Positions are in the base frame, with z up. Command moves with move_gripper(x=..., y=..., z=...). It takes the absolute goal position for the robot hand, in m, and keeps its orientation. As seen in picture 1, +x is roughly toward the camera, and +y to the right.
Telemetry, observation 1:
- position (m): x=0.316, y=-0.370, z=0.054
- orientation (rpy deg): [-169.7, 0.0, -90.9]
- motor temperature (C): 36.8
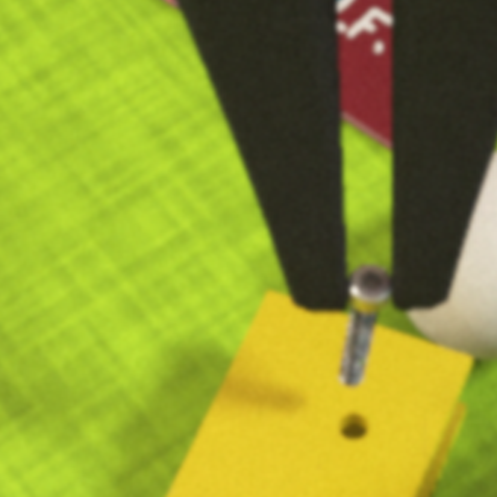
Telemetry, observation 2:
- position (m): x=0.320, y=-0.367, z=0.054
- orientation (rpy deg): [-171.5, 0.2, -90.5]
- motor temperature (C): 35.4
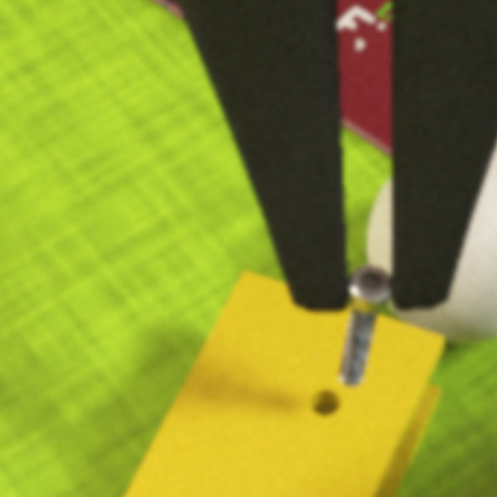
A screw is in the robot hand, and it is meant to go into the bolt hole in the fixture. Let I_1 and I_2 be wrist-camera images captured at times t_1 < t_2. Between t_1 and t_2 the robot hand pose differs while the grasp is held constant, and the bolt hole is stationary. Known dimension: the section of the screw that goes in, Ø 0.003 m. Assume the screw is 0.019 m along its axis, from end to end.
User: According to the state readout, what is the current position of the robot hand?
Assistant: x=0.320, y=-0.367, z=0.054
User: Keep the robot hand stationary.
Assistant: move_gripper(x=0.320, y=-0.367, z=0.054)
